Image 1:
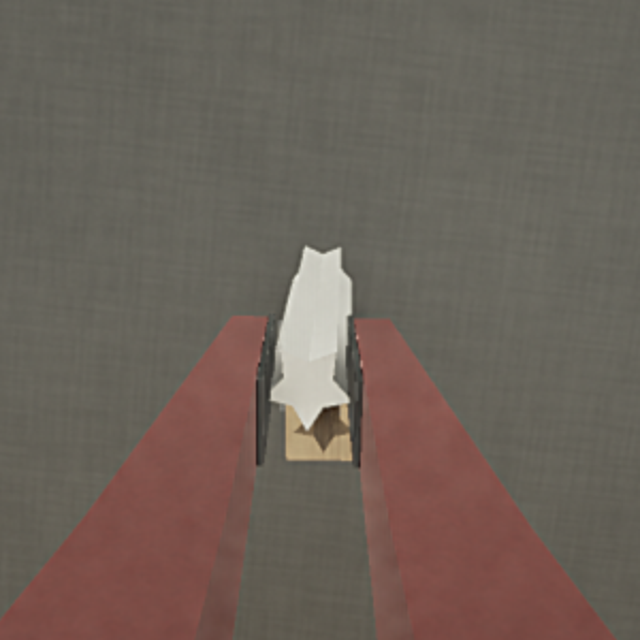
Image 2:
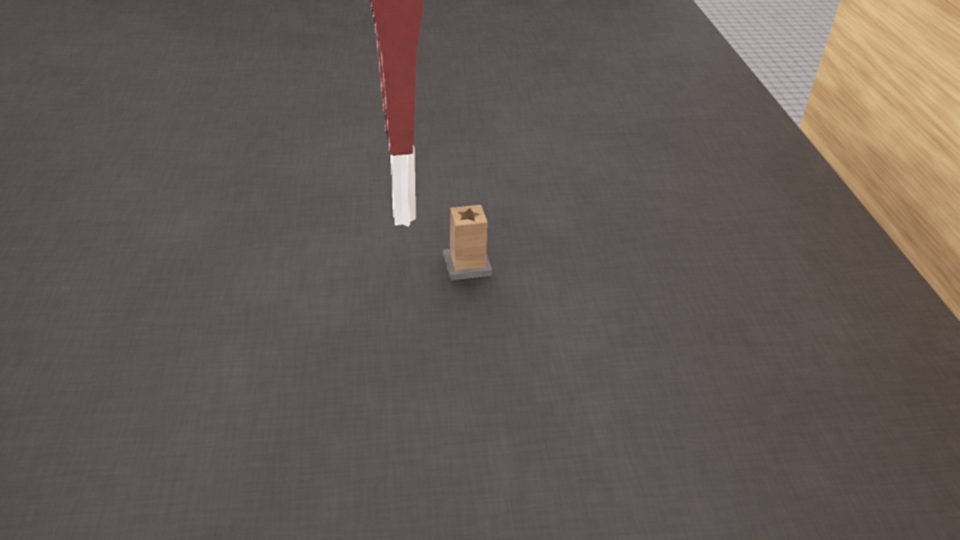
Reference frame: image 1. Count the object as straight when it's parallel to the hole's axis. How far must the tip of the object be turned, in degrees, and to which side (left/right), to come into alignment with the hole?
2 degrees, left

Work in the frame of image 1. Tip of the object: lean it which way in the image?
Left

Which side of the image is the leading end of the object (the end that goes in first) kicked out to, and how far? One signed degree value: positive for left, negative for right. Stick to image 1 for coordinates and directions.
-2°

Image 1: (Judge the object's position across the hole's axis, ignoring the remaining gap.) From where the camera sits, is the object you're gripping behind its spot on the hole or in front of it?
In front

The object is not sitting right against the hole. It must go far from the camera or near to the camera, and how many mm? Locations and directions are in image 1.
Far from the camera, by 39.7 mm.

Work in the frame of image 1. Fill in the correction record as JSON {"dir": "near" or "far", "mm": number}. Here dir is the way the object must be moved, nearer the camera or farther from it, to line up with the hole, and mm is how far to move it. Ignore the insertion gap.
{"dir": "far", "mm": 39.7}
